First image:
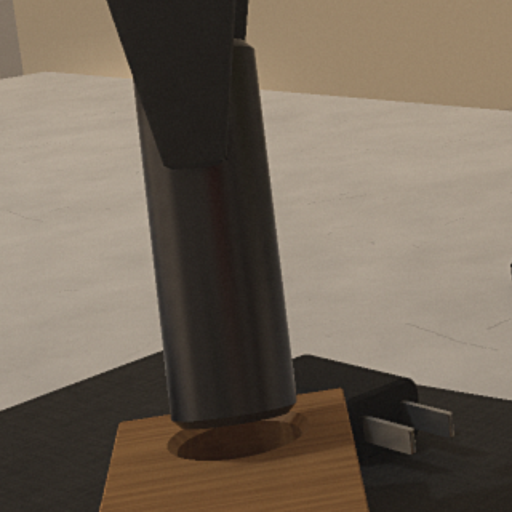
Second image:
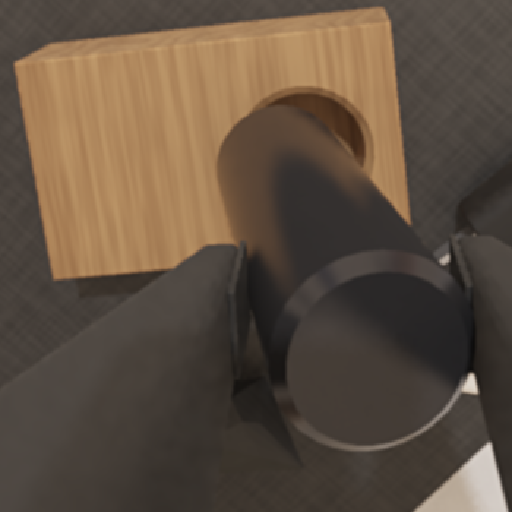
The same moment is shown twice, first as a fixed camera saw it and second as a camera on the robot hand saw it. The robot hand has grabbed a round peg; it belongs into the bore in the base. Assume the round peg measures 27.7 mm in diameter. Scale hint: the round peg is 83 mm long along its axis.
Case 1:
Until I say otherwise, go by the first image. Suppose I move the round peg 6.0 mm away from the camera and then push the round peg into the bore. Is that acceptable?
Not yet. Swing the round peg's rear end 13° toward the camera, pivoting on its leading end. Then make that move, and guide it straight in.
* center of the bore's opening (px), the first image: (238, 434)
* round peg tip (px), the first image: (235, 419)
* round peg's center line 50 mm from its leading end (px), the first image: (209, 193)
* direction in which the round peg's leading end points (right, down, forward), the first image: [0.13, 0.99, -0.11]
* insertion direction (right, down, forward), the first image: [0.11, 0.99, 0.11]
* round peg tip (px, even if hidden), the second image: (277, 163)
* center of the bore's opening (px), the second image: (305, 153)
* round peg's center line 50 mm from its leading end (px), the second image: (324, 254)
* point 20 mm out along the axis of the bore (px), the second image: (301, 183)
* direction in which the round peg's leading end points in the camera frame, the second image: [-0.19, -0.16, 0.97]
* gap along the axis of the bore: 5.3 mm
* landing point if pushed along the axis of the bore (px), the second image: (279, 156)
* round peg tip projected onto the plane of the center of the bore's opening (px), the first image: (238, 442)
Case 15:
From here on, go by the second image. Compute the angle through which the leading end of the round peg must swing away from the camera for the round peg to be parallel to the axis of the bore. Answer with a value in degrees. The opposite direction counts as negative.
-3
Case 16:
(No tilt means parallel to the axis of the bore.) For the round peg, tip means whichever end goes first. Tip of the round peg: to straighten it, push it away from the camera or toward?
Toward
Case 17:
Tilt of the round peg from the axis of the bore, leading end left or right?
left
